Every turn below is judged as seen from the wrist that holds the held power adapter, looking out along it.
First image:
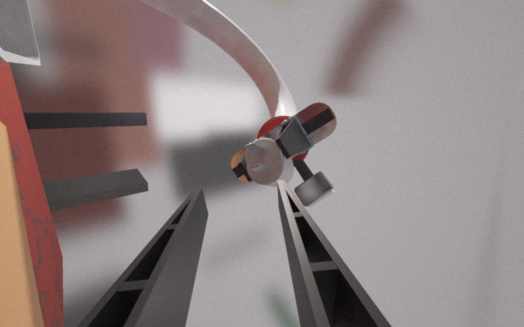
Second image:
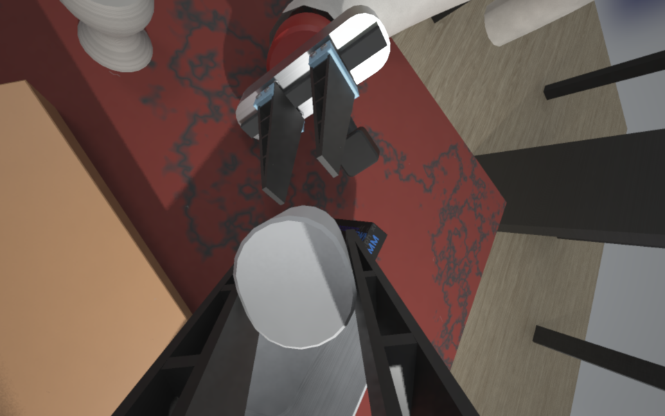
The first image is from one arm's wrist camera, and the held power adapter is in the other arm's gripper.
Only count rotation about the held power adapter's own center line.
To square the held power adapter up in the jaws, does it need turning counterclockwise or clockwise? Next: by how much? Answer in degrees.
15° clockwise
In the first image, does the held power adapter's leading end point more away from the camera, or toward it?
Toward
